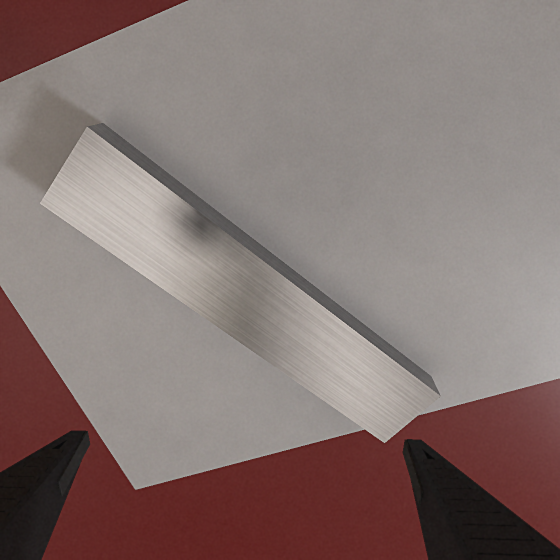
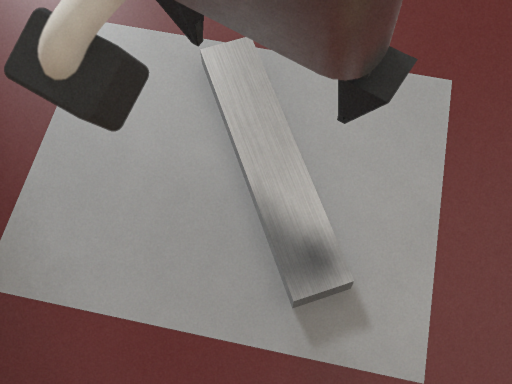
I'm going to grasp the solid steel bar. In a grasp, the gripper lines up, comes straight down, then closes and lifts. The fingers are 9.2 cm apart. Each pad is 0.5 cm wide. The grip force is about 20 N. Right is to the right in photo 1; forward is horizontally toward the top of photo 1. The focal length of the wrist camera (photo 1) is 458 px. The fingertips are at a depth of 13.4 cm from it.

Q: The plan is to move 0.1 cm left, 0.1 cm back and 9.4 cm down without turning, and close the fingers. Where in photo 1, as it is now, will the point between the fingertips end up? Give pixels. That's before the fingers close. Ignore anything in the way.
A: (260, 301)

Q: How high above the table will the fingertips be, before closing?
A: 1.1 cm

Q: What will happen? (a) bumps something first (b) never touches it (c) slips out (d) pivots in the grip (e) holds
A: c

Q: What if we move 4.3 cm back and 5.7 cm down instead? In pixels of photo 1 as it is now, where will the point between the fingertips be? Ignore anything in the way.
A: (259, 423)

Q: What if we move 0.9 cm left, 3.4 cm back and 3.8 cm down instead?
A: (233, 437)

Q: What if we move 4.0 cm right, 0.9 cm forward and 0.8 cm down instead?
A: (382, 399)

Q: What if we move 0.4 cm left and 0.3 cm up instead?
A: (232, 449)
